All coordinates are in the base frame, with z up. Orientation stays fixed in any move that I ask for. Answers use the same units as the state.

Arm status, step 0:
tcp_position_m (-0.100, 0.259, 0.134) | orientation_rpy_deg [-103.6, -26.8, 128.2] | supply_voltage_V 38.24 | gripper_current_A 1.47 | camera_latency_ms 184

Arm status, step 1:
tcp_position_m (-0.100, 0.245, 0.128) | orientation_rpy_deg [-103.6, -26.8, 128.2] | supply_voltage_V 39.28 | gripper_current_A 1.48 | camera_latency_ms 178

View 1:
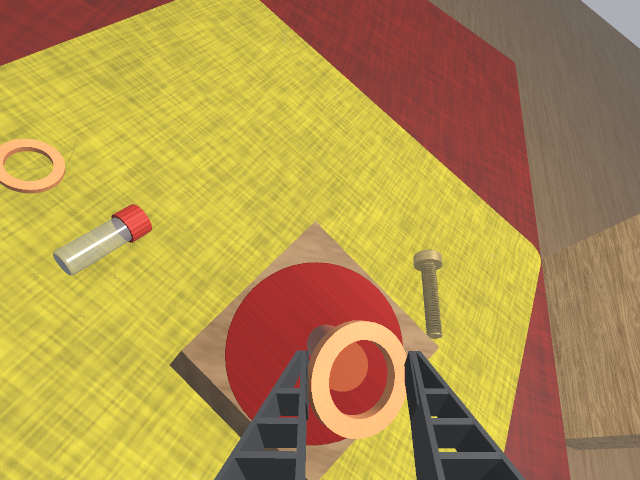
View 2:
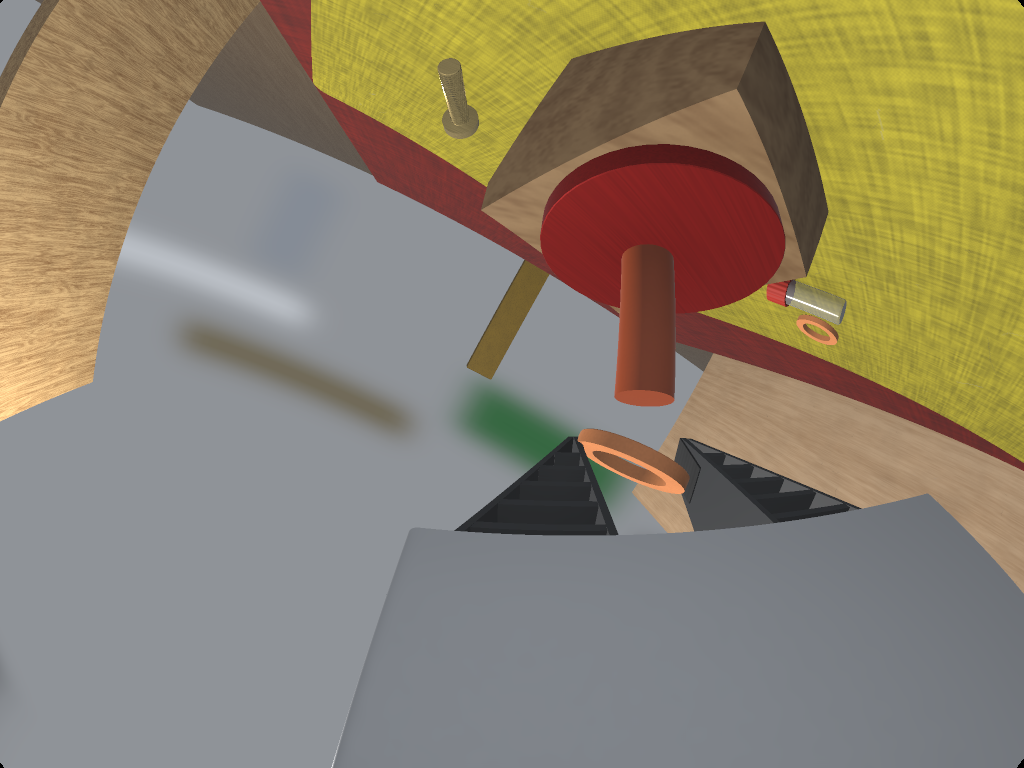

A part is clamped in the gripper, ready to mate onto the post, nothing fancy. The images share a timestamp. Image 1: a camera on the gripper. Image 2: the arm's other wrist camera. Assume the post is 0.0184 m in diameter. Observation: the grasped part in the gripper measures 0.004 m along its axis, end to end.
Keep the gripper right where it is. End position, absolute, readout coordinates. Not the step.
(-0.100, 0.245, 0.128)

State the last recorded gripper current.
1.48 A
